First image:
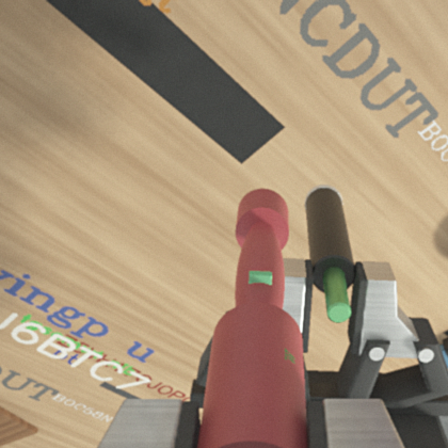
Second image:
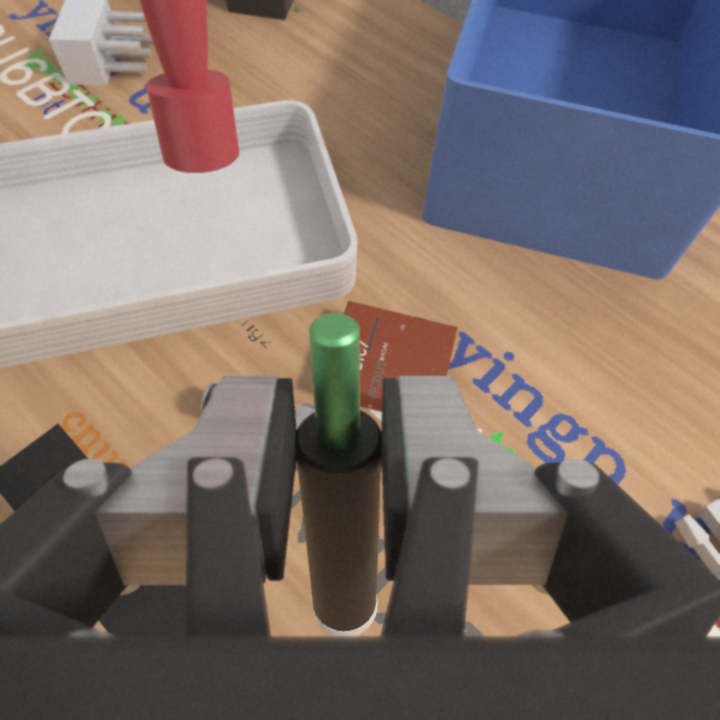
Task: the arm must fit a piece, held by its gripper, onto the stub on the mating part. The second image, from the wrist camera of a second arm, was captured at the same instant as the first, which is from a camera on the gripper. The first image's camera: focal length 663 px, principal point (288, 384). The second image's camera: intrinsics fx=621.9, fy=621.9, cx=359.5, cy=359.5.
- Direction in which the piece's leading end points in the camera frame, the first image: [-0.01, -0.61, 0.79]
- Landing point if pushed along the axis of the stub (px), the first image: (263, 198)
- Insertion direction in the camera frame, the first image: [-0.01, -0.61, 0.79]
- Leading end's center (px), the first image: (263, 212)
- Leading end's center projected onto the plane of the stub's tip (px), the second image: (210, 203)
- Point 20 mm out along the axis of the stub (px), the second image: (328, 183)
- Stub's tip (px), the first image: (338, 314)
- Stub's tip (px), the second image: (334, 326)
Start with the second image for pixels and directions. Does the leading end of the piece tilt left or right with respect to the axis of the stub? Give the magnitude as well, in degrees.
0.0°
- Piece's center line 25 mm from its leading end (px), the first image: (260, 261)
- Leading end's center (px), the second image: (201, 156)
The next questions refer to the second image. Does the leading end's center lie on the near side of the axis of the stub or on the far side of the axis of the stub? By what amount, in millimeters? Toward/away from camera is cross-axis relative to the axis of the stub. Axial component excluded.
35.4 mm to the far side
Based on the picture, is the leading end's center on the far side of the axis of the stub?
Yes
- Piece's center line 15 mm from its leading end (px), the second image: (183, 55)
